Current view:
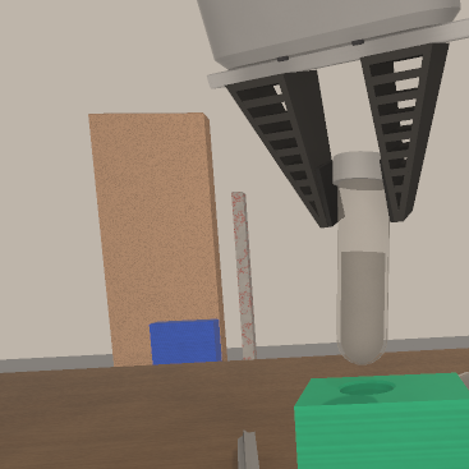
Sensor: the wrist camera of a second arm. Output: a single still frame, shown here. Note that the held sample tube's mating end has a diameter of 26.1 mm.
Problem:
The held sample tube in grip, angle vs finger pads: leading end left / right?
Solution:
Left
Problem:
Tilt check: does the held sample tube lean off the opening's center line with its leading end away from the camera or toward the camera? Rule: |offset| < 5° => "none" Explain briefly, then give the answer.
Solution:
If it were straight, the held sample tube would be seen about 78° from end-on
It's seen about 80° from end-on
Its back end leans 80 - 78 = 2° away from the camera, so its leading end points toward the camera
Final answer: none
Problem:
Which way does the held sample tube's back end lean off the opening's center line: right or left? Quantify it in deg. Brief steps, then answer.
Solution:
Leading end at [361, 364]
50 mm back along its center line: [363, 266]
If it were straight, that would be at [357, 266]
The difference has a component of 5.7 px right
At about 1.99 px/mm, that's 5.7 / 1.99 = 2.9 mm
Its back end leans asin(2.9 / 50) = 3° that way, so its leading end points left
Final answer: Right, 3°
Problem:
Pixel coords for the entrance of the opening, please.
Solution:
[366, 387]
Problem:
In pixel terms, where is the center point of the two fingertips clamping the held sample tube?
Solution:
[366, 219]
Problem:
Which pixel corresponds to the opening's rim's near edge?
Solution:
[366, 394]
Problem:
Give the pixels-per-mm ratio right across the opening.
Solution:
1.9
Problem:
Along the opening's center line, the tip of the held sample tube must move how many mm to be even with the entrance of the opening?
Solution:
13.6 mm
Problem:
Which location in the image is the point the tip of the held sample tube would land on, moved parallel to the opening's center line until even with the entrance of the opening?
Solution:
[363, 390]
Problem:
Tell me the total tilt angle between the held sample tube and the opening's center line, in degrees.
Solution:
4°
